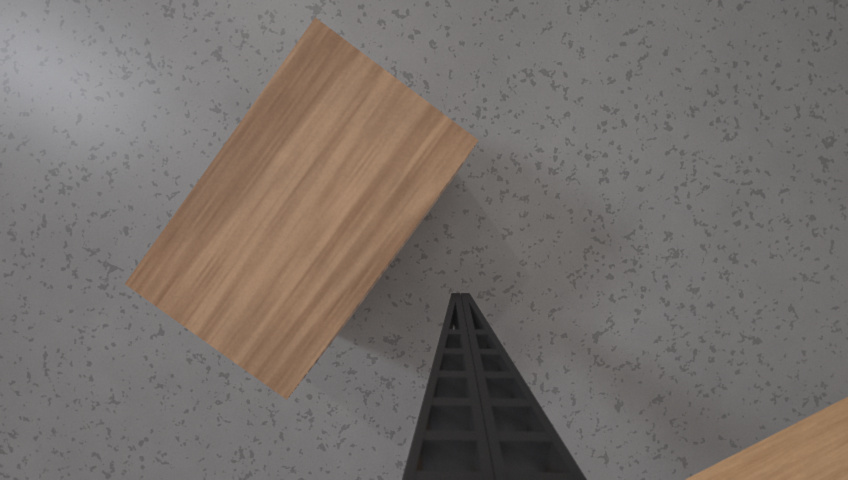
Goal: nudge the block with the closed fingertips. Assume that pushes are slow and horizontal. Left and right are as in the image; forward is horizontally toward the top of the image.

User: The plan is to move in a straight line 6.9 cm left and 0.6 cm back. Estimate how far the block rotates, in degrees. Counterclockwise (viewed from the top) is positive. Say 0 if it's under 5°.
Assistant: -26
